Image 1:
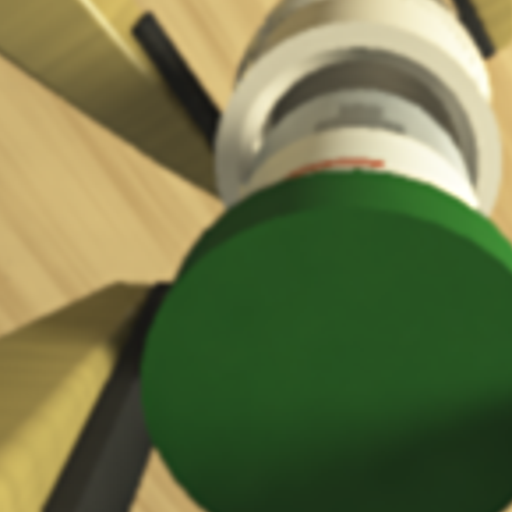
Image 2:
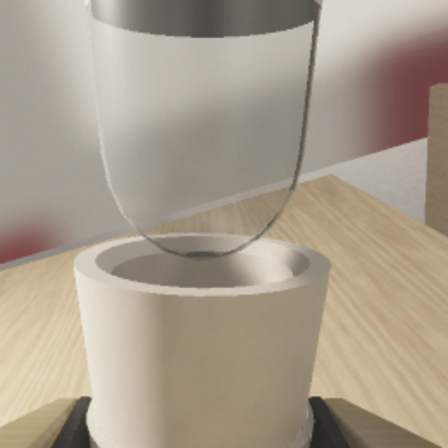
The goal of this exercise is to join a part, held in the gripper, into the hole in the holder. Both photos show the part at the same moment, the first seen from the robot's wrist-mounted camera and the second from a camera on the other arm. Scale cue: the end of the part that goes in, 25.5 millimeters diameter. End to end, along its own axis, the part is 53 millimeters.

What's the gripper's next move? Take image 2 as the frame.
It's lined up and straight, so push it straight in.
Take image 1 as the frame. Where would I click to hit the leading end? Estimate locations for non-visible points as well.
[358, 170]
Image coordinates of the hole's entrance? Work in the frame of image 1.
[357, 170]
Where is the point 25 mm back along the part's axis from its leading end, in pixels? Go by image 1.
[355, 251]
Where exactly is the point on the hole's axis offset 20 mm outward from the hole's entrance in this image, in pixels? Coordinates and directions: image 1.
[354, 232]
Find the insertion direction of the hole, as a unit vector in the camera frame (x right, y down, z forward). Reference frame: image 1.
[0.04, -0.46, 0.89]
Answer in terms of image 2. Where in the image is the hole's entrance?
[202, 256]
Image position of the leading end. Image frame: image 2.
[201, 255]
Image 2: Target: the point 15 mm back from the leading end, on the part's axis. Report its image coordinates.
[202, 131]
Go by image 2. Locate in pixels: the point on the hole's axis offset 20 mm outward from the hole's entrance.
[204, 82]
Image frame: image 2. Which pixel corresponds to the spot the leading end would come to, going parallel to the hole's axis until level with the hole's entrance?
[201, 256]
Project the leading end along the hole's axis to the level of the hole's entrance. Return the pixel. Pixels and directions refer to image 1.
[358, 169]
